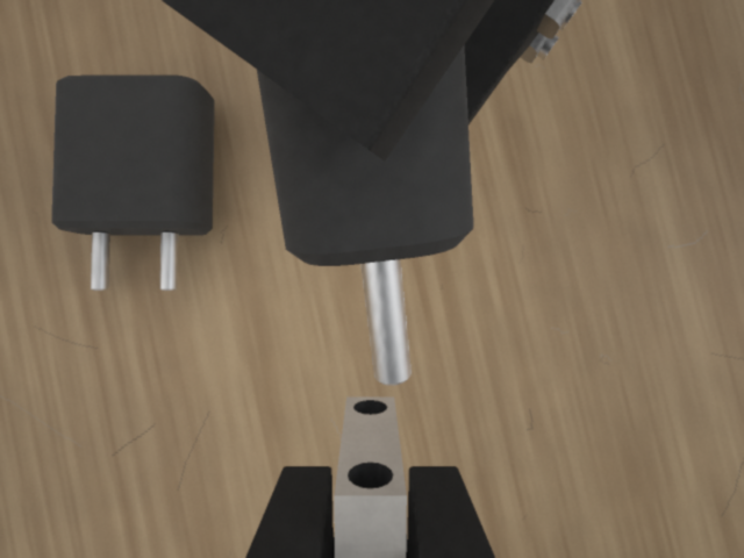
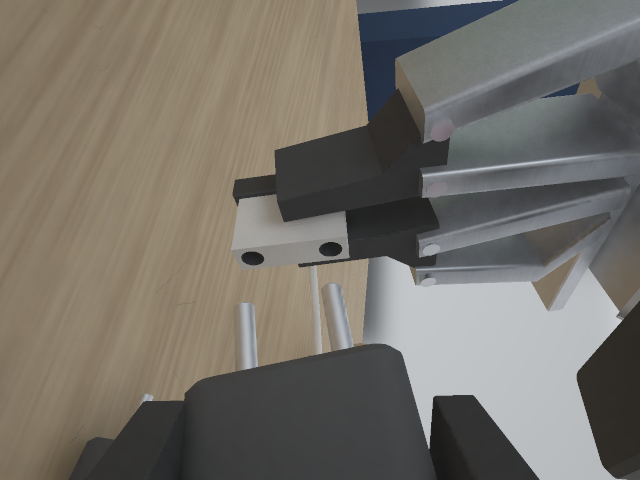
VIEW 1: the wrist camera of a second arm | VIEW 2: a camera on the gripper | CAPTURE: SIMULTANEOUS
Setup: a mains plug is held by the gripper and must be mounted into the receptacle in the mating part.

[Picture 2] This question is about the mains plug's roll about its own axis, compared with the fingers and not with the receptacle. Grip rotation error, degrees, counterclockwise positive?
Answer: +11°

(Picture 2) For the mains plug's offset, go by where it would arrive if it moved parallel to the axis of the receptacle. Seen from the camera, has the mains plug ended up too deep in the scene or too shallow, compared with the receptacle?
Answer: Too shallow

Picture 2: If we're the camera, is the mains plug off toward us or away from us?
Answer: toward us

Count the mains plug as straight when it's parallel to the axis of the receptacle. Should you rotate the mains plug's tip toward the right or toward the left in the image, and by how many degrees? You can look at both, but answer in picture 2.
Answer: Toward the right, 8°

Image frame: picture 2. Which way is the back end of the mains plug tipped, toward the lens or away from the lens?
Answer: Away from the lens

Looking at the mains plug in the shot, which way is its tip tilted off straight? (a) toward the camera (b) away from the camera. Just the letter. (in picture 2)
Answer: a
